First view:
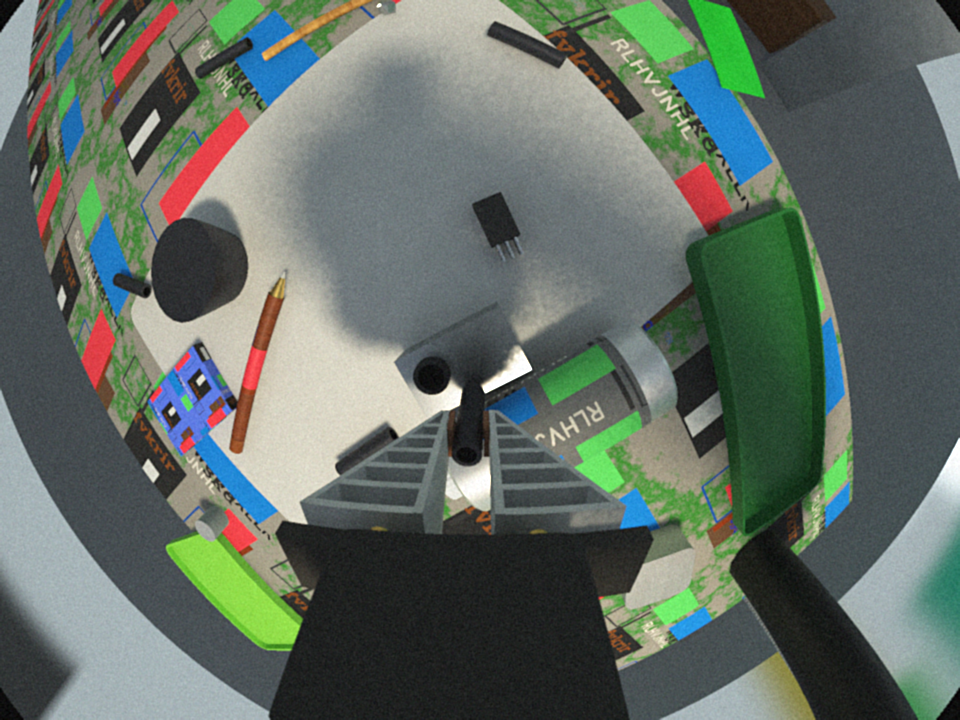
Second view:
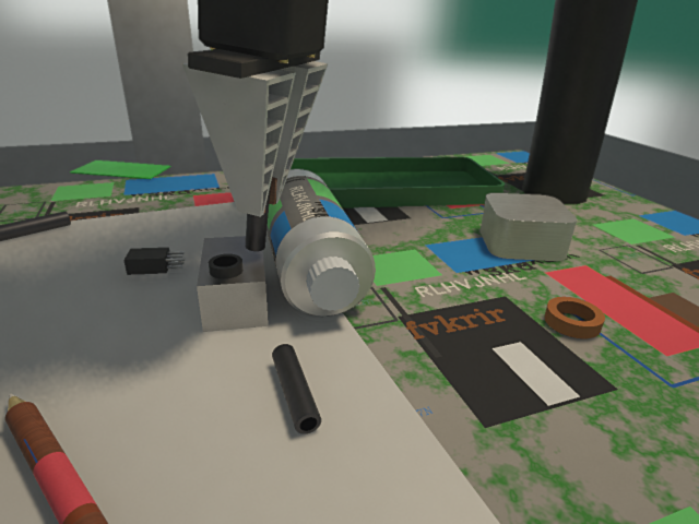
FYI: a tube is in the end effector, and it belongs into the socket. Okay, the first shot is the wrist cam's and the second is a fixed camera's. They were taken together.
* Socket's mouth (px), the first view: [431, 377]
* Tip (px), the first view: [473, 393]
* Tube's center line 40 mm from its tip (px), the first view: [468, 443]
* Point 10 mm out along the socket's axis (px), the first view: [428, 383]
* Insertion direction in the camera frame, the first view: [0.00, -0.24, 0.97]
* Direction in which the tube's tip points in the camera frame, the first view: [0.03, -0.39, 0.92]
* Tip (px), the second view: [255, 246]
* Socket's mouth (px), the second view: [225, 261]
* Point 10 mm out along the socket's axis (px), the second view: [223, 244]
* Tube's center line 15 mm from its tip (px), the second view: [256, 223]
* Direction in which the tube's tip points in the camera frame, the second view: [-0.17, 0.84, 0.52]
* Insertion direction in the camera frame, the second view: [-0.03, 0.88, 0.47]
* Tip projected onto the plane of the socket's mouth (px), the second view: [255, 247]
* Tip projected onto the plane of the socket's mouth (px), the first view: [473, 393]
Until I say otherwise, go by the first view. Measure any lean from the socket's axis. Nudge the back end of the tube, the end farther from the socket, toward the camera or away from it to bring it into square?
Toward the camera
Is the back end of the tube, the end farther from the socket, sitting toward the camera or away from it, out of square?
Away from it
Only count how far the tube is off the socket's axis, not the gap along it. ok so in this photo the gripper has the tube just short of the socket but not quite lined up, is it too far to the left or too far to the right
too far to the right
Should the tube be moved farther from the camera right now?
No
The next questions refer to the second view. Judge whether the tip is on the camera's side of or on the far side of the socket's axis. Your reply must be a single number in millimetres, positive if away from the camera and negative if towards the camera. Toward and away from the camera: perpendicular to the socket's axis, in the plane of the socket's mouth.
+13.5
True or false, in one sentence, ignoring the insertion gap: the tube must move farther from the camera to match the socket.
False, it must not move farther from the camera.
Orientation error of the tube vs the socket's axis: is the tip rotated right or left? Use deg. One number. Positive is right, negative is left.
-7
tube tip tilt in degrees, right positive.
-7
